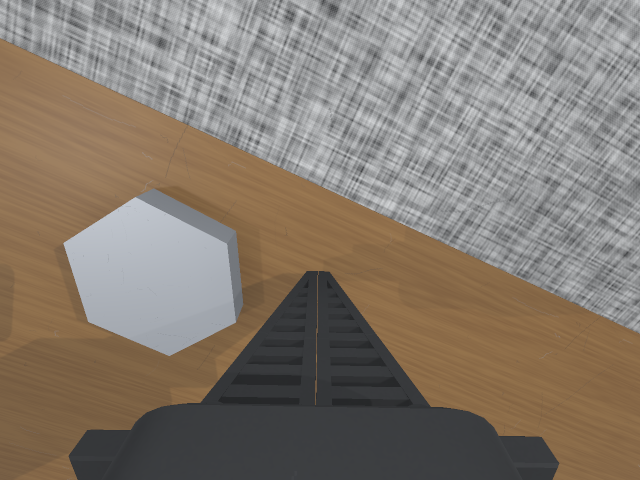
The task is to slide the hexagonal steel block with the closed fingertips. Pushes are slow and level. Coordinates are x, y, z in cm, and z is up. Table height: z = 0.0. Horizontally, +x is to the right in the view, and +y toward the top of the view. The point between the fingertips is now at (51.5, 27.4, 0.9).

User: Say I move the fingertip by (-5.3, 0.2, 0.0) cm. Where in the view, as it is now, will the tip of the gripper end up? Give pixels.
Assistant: (186, 277)

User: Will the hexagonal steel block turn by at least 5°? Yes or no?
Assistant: No
